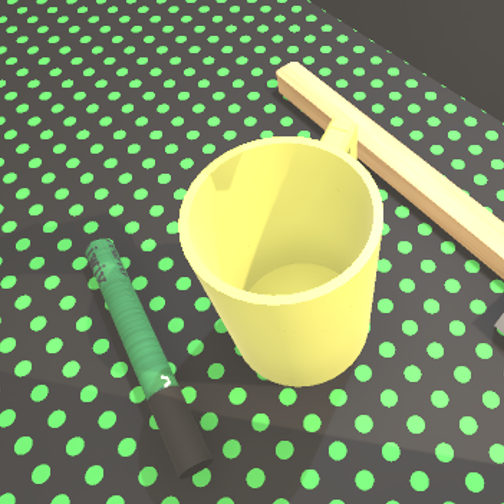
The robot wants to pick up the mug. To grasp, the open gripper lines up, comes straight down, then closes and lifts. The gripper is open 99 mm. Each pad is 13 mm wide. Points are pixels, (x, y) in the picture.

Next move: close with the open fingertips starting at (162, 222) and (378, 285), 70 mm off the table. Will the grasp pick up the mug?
Yes.
